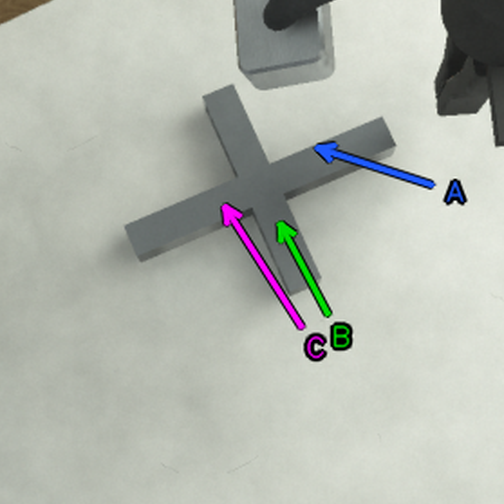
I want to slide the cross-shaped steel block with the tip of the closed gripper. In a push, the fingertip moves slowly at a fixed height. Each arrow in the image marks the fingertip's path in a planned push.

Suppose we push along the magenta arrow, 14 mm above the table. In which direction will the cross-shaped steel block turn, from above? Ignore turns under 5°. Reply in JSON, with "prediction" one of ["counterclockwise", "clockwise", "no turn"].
{"prediction": "clockwise"}
